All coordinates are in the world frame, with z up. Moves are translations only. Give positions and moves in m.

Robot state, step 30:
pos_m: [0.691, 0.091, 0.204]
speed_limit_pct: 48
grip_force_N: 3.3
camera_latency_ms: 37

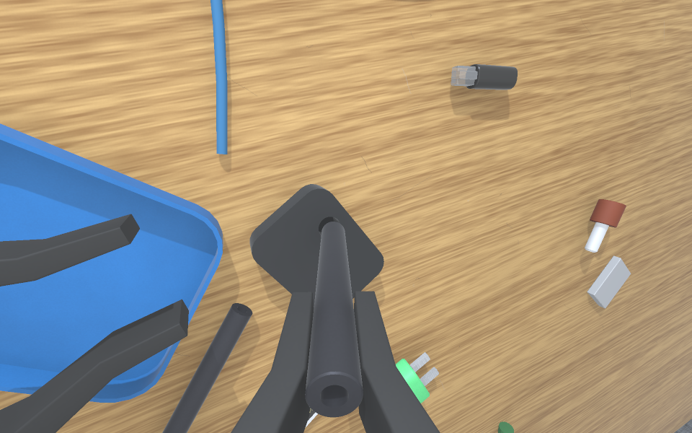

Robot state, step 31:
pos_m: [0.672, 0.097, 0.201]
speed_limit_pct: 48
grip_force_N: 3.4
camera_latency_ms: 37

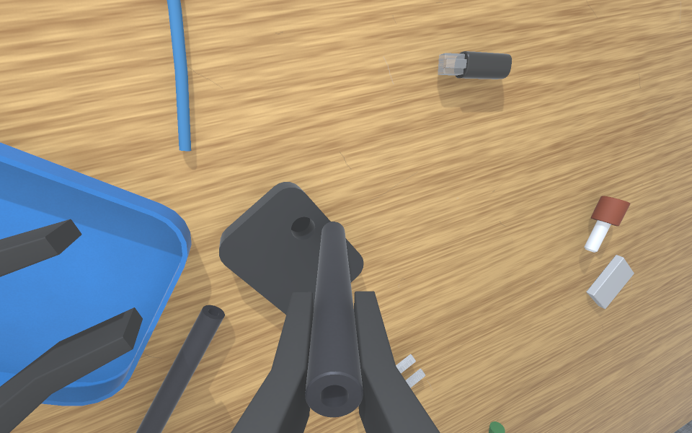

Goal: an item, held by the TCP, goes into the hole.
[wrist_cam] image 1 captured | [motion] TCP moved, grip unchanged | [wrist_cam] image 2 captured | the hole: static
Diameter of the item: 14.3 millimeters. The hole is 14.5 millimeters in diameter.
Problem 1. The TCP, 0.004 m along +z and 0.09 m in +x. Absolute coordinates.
[0.762, 0.097, 0.205]
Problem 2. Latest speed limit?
48%
